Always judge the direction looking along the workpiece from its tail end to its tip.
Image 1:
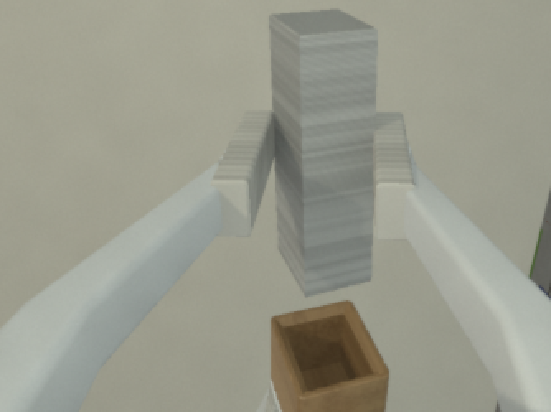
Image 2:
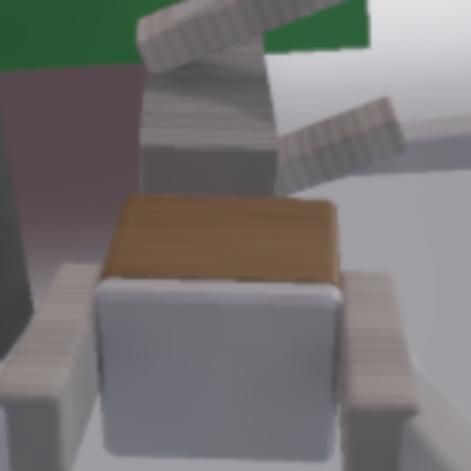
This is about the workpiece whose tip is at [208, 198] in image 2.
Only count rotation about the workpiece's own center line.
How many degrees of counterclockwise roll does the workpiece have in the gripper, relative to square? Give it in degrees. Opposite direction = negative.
+24
